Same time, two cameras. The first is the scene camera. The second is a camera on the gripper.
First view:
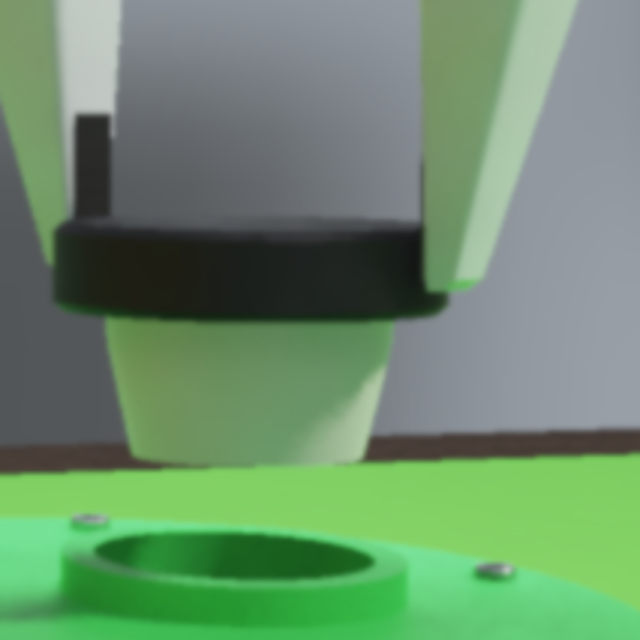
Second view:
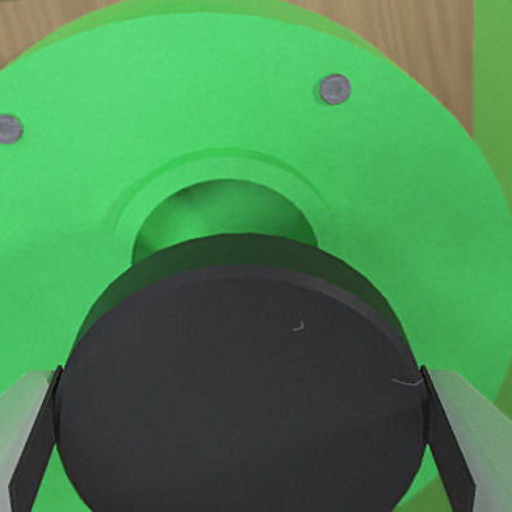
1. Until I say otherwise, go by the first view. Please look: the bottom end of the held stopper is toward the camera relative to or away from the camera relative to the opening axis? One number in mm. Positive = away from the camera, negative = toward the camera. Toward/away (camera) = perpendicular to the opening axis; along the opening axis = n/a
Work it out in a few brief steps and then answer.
The first view: leading end at [246, 455], opening at [234, 554]
The second view: leading end at [240, 313], opening at [225, 265]
Let g be the gap along the axis, d the offset away from the first view's camera, and s the offset to the right in the first view
s ≈ 1.0 mm
In the first view it looks 11.3 mm out along the axis: 0.98 g + 0.18 d = 11.3
In the second view it looks 7.3 mm out along the axis: 0.5 g - 0.76 d - 0.42 s = 7.3
Solving: g = 12.0 mm, d = -2.3 mm
Final answer: -2.3
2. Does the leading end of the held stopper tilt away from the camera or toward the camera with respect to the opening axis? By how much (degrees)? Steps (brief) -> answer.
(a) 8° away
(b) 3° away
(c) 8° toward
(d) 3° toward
If it were straight, the held stopper would be seen about 81° from end-on
It's seen about 84° from end-on
Its back end leans 84 - 81 = 3° away from the camera, so its leading end points toward the camera
Final answer: d
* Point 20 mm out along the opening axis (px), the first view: [241, 380]
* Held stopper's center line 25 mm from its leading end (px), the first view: [250, 232]
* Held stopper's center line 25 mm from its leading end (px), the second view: [241, 431]
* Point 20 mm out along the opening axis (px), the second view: [229, 337]
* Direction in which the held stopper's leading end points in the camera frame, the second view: [0.00, -0.30, 0.95]
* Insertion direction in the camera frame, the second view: [-0.04, -0.32, 0.95]
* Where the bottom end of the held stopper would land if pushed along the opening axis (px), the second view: [237, 273]
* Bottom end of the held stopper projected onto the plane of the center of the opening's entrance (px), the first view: [242, 558]
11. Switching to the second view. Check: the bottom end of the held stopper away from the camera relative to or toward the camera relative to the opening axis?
Away
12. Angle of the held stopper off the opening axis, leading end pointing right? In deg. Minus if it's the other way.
+2
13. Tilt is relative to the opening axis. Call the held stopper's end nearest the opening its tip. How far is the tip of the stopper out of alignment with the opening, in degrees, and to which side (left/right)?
2 degrees, right
